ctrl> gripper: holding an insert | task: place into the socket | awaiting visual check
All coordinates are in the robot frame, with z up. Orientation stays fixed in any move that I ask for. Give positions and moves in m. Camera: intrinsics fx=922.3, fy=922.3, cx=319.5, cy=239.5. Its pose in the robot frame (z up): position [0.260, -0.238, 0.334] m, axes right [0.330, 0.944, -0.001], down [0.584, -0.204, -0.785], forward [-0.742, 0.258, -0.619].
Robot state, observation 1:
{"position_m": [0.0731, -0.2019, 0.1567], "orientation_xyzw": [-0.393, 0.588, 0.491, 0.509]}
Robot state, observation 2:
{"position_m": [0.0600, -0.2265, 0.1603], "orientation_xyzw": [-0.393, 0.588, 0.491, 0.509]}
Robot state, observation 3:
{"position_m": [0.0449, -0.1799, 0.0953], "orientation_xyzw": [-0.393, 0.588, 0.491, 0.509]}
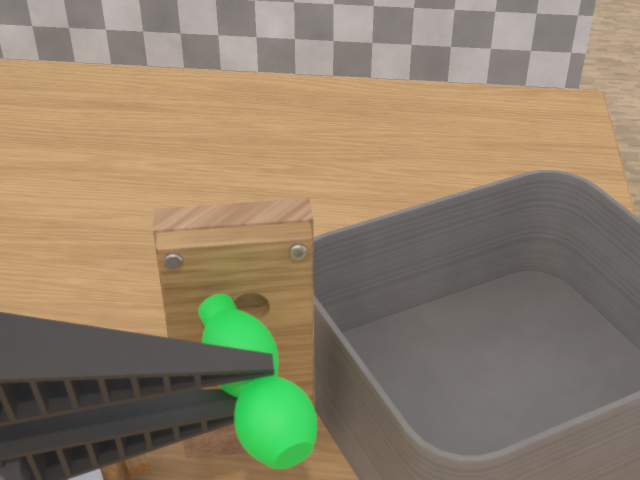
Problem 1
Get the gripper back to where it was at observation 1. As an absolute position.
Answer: [0.0731, -0.2019, 0.1567]
